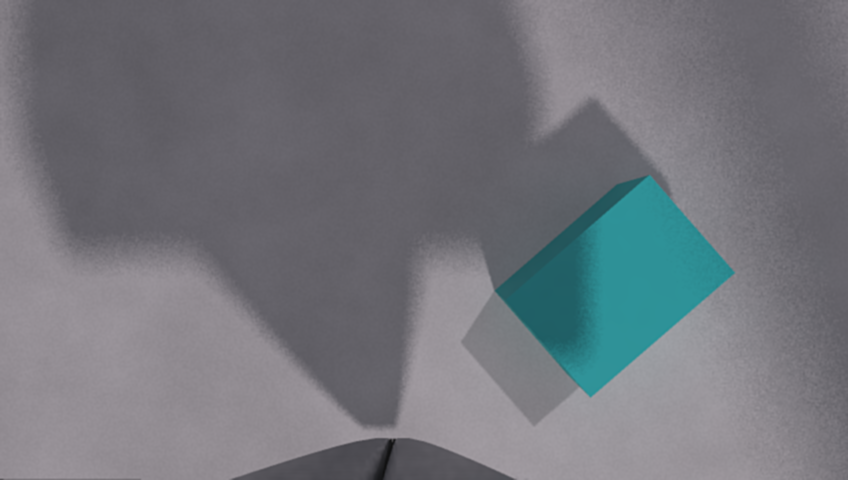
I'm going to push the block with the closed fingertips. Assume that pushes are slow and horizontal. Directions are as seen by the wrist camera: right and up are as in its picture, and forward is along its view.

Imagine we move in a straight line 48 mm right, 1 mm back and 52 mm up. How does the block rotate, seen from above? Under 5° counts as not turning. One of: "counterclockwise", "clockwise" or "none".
clockwise

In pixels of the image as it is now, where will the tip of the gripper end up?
(571, 273)
